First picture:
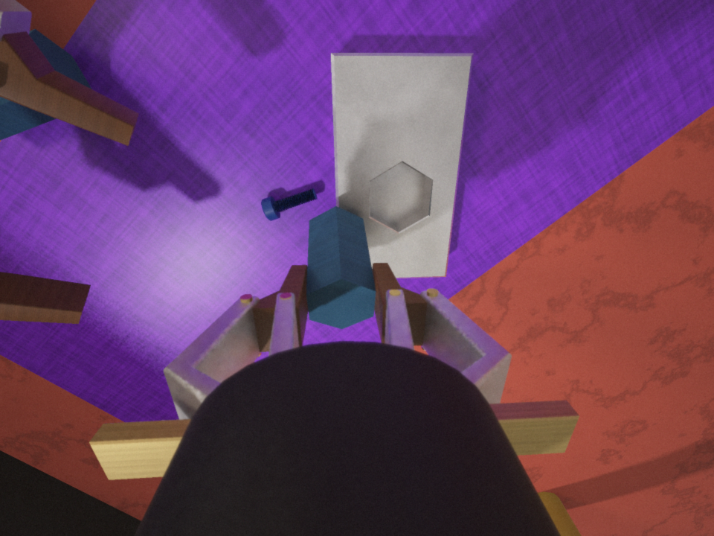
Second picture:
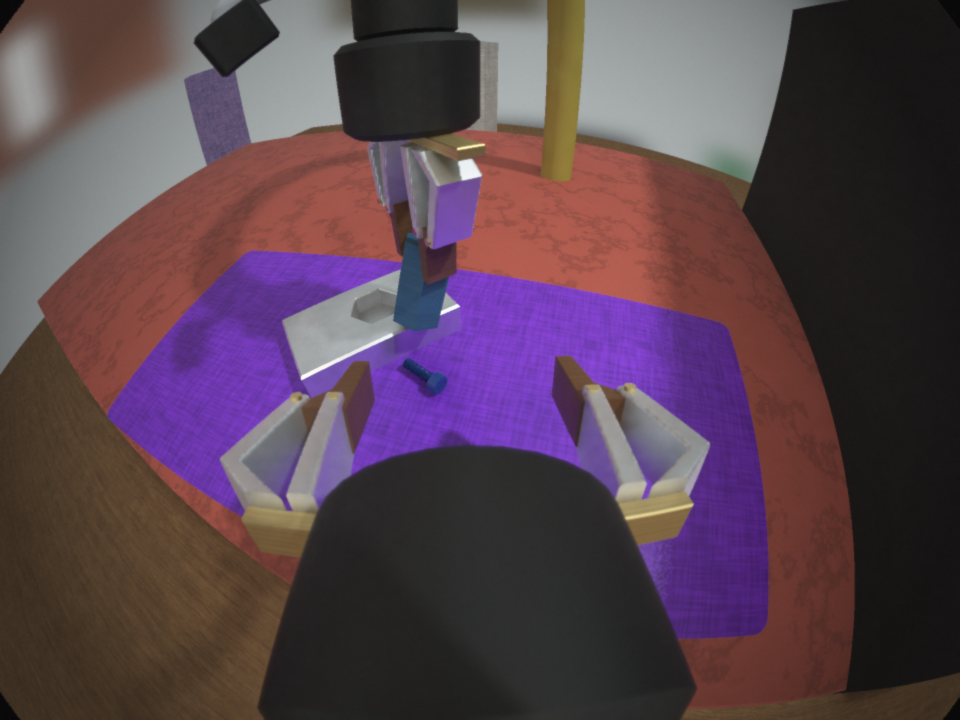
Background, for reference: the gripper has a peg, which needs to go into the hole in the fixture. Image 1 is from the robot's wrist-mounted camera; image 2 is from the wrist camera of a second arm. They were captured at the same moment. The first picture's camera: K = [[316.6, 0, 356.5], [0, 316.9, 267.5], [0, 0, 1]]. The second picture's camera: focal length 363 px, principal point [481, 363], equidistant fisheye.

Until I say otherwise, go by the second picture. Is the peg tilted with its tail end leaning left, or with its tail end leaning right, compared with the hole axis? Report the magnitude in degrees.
17° right
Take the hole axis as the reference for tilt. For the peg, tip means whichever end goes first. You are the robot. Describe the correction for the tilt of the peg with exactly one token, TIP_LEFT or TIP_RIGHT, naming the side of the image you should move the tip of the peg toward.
TIP_RIGHT
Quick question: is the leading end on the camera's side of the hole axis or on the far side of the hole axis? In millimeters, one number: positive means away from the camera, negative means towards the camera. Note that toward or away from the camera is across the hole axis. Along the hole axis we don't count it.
-33.1
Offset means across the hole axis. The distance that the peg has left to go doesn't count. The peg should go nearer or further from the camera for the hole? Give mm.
Further, 33.1 mm.
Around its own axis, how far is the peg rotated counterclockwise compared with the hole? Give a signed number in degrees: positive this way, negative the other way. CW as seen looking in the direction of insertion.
0
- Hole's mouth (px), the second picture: [375, 305]
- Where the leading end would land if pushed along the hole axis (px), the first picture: [336, 228]
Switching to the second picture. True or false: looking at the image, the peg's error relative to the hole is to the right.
True
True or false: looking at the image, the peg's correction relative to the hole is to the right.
False
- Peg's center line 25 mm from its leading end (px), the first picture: [338, 258]
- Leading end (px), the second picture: [416, 317]
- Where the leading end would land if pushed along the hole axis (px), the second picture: [417, 323]
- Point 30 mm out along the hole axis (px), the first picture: [410, 211]
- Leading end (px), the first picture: [336, 231]
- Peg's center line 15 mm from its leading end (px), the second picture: [419, 299]
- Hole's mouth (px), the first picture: [400, 199]
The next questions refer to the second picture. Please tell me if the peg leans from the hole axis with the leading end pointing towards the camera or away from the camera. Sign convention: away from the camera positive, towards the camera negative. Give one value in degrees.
-7
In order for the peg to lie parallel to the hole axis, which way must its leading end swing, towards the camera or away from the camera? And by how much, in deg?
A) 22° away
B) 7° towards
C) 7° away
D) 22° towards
C
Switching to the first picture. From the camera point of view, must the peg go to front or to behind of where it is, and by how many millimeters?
To front, 4.2 mm
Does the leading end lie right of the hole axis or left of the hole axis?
Left
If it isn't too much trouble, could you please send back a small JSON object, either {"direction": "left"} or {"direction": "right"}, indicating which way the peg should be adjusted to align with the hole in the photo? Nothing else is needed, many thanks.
{"direction": "right"}
